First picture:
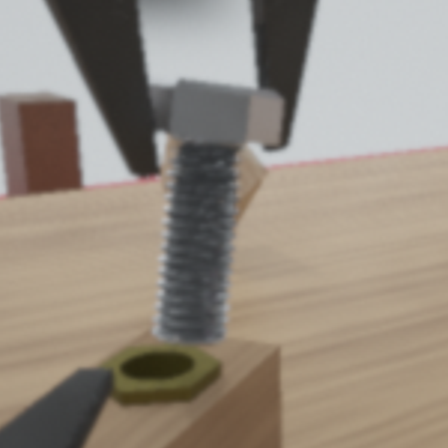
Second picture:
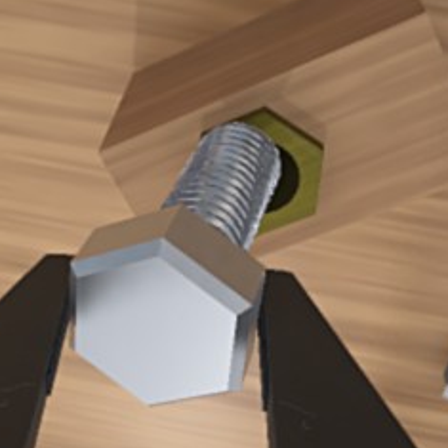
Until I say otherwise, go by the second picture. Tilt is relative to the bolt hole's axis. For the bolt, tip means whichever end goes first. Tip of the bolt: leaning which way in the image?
Right

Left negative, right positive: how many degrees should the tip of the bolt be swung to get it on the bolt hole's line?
-10°

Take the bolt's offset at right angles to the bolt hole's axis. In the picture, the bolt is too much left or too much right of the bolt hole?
Too much left

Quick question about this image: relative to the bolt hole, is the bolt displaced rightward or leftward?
It's displaced leftward.

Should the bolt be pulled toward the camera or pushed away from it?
pushed
